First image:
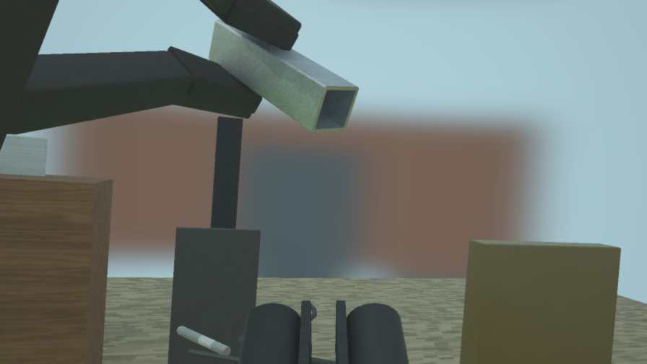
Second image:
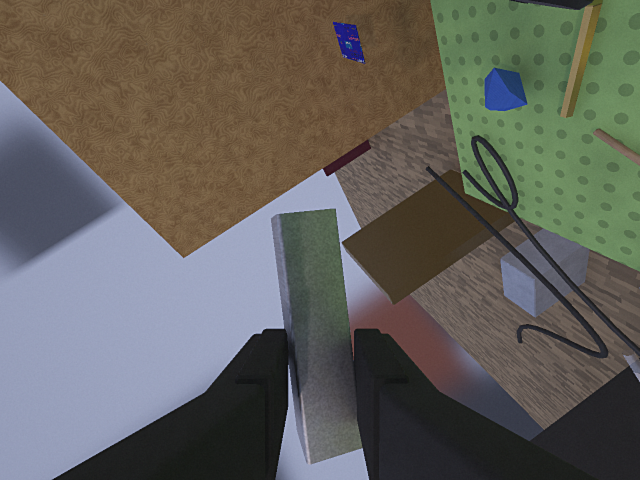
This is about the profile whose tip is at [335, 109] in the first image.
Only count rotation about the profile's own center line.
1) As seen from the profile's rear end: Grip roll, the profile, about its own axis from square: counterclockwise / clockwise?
clockwise

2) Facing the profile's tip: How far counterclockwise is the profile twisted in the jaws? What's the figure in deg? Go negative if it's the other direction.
14.4

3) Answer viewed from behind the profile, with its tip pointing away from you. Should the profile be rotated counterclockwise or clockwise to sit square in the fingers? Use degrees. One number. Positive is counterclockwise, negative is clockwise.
14.4

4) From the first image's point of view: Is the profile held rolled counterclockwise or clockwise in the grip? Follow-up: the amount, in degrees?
counterclockwise, 14.4°
